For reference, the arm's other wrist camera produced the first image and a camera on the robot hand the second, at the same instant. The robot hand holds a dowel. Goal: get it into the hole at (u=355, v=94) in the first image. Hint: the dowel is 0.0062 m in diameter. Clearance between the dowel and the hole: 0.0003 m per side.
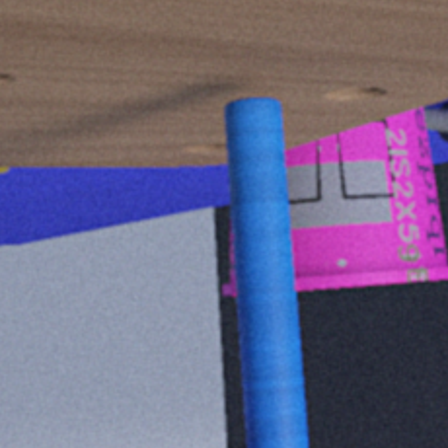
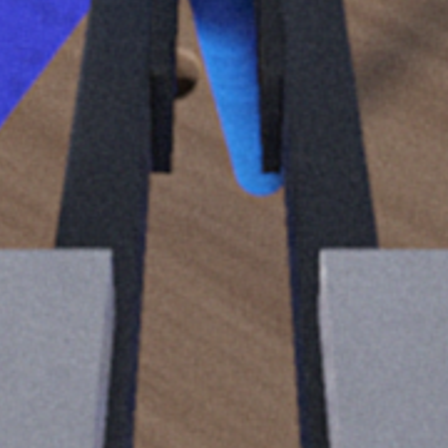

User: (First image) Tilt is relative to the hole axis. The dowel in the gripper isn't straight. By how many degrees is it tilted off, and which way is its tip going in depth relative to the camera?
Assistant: 2°, tip away from the camera
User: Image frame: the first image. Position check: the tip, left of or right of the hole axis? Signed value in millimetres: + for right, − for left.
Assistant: -12
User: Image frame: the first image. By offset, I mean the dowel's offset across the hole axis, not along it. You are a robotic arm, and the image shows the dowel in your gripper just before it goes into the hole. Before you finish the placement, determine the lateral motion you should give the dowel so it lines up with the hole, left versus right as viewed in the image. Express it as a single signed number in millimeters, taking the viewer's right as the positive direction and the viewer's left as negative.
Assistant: +12 mm
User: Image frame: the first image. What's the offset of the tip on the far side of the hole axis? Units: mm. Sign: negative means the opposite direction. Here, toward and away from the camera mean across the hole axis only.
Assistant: -14
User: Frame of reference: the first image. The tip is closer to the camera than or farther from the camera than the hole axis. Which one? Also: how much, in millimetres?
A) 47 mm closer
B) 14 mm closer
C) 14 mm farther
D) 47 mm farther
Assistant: B
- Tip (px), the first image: (252, 102)
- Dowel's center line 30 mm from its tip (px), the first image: (272, 383)
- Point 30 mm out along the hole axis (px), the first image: (374, 340)
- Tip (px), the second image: (262, 171)
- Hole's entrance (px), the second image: (172, 74)
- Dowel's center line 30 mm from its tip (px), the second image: (235, 54)
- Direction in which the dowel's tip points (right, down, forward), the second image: [0.12, 0.57, 0.82]
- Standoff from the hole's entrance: 3 mm
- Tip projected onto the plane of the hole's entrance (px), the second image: (264, 181)
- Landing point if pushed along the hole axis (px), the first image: (250, 77)
